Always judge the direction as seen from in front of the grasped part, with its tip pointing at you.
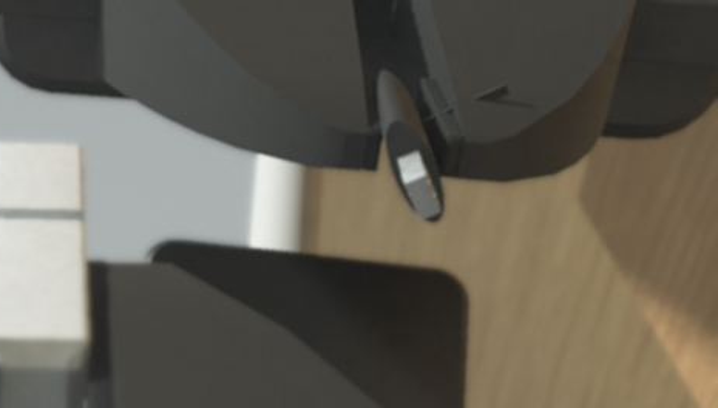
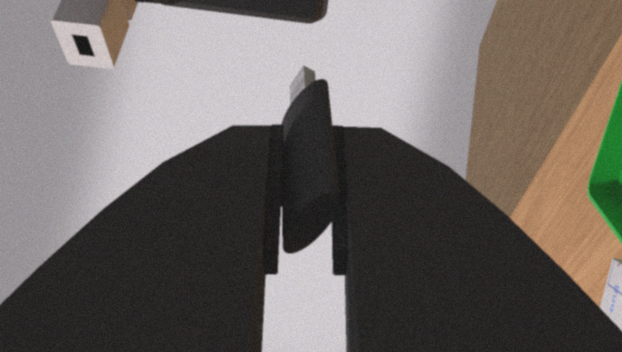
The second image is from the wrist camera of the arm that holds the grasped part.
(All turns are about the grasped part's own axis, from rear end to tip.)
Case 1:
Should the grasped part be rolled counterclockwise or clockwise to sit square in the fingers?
Clockwise

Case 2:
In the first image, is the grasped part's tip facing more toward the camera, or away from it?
Toward

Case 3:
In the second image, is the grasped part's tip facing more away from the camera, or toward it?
Away
